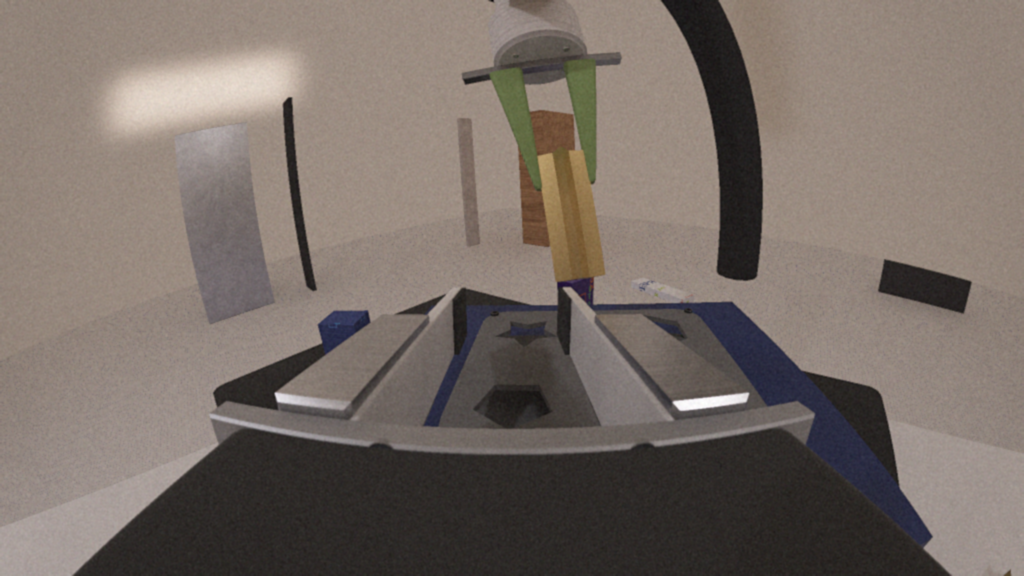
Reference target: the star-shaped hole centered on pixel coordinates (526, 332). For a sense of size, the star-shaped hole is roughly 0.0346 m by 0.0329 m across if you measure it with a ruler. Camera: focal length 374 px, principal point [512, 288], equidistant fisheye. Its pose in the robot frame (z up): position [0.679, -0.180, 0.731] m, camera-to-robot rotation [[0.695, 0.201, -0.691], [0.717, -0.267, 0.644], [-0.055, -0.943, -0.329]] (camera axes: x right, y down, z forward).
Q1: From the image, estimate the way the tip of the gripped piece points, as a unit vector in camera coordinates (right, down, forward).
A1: [0.13, 0.99, -0.03]
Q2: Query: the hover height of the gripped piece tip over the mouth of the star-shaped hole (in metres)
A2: 0.0200
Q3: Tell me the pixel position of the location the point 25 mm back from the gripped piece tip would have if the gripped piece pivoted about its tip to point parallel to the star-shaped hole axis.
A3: [579, 238]
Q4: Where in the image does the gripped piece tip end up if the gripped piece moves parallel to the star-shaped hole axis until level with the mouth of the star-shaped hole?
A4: [579, 309]
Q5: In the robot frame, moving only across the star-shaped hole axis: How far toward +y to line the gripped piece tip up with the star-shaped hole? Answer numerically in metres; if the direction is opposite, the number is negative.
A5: -0.0442
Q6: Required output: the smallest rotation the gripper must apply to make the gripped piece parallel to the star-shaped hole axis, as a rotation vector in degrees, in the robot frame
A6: [11, 18, 0]
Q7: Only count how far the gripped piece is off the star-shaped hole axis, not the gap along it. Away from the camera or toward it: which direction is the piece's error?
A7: Away from the camera.
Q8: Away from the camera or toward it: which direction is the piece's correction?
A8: Toward the camera.
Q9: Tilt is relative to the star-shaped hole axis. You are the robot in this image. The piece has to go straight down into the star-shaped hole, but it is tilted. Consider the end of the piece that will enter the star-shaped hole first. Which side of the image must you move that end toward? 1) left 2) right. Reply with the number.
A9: 1
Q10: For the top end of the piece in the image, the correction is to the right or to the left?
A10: right
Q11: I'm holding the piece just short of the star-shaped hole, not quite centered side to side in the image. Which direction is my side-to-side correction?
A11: Leftward.
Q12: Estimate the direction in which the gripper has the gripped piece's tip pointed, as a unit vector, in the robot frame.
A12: [0.31, -0.19, -0.93]
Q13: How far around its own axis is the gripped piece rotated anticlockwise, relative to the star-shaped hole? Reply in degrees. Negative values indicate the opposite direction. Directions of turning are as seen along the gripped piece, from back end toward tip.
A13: +3
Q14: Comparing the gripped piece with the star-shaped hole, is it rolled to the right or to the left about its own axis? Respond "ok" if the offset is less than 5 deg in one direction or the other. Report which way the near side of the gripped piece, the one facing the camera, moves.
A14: ok
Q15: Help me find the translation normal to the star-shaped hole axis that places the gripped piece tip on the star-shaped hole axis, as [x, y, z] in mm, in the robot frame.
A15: [-3.8, -44.2, 0.0]
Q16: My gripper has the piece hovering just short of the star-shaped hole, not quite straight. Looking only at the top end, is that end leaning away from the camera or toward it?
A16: Away from the camera.
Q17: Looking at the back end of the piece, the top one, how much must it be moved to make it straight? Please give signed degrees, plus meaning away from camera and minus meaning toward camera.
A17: -20°
